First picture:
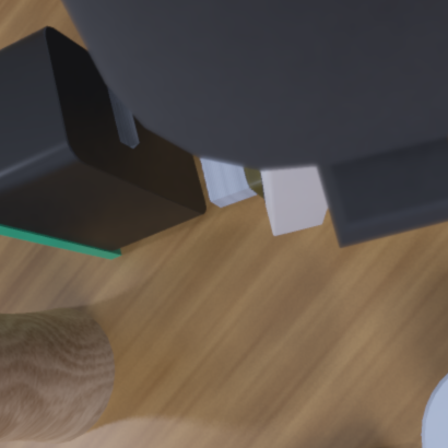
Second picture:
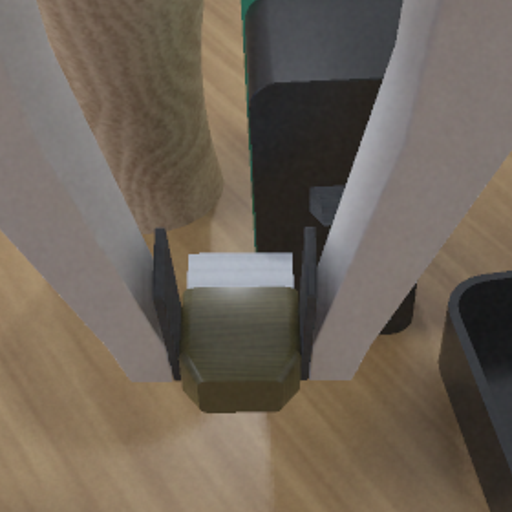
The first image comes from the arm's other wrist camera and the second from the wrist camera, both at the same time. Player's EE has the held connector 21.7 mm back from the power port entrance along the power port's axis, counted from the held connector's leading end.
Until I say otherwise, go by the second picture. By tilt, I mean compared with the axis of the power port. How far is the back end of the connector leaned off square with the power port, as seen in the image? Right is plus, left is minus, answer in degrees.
-2°
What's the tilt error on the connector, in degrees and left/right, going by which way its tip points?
2° right
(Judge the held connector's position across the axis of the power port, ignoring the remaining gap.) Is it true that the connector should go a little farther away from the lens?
Yes
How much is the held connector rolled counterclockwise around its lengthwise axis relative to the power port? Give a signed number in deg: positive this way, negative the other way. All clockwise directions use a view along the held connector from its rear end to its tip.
-2
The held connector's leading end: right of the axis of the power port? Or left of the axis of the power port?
left
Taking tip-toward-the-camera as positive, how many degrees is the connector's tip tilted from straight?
3 degrees
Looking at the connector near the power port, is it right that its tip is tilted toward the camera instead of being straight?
Yes
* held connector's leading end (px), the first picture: [209, 170]
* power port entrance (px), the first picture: [123, 114]
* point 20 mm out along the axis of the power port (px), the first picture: [181, 87]
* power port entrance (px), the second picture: [357, 204]
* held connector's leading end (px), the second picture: [241, 271]
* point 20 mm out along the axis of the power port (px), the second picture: [366, 262]
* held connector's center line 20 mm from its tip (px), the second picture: [240, 340]
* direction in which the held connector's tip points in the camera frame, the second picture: [-0.02, -0.81, 0.58]
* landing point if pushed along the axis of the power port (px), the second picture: [239, 208]
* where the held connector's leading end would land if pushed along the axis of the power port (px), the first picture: [142, 198]
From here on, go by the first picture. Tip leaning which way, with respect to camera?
Toward the camera.
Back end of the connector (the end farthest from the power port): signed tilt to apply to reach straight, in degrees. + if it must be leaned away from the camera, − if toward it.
-2°
